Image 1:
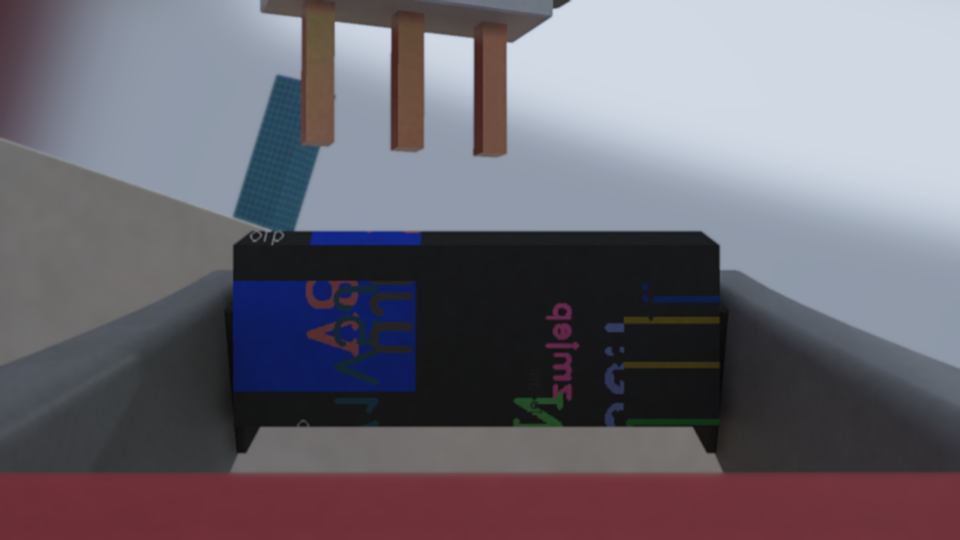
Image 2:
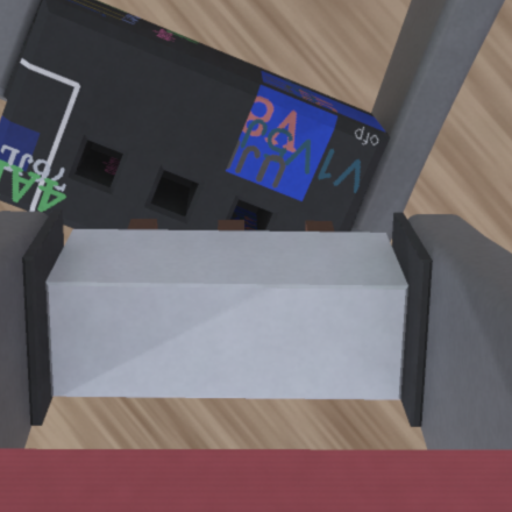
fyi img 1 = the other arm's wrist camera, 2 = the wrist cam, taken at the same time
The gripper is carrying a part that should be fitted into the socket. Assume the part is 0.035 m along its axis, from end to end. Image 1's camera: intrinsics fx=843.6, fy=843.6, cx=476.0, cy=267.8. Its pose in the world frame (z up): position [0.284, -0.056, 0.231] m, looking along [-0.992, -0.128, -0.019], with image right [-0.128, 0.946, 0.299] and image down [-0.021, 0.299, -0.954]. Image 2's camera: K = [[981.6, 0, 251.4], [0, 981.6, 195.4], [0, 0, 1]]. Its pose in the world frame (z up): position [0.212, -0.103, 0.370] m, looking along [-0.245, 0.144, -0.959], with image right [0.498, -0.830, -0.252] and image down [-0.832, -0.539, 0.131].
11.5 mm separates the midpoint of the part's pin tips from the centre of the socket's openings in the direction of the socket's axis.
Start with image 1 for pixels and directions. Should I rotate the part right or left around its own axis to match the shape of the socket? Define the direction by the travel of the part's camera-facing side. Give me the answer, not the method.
left
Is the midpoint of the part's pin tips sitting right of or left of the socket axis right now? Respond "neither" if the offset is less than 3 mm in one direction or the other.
left
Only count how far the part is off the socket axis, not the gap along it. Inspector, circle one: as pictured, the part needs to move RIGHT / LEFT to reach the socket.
Right
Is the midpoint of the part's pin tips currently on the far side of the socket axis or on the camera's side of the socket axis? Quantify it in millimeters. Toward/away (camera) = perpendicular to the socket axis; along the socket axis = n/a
1 mm to the camera's side
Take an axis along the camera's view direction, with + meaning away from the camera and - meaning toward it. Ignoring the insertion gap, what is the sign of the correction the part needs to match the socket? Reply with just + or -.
+
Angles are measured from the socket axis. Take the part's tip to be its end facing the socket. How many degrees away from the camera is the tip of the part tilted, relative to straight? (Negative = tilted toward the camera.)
-2°
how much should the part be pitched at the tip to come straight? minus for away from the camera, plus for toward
-2°
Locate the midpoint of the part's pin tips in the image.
(407, 149)
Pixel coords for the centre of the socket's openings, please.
(472, 235)
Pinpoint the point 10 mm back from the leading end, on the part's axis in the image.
(407, 75)
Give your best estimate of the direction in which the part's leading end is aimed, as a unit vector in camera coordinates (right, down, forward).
[0.00, 1.00, -0.03]
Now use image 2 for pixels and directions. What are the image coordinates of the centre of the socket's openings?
(174, 194)
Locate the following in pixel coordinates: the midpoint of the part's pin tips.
(231, 232)
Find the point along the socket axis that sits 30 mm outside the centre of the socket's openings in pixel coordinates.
(160, 260)
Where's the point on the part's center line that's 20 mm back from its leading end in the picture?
(229, 287)
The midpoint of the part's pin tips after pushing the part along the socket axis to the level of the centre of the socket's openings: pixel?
(231, 209)
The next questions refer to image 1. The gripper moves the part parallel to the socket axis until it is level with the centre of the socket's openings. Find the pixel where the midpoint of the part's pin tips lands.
(407, 235)
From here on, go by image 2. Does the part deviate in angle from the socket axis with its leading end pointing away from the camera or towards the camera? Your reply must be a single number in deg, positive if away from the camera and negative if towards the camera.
-2
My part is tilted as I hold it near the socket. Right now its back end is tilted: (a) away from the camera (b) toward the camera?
a
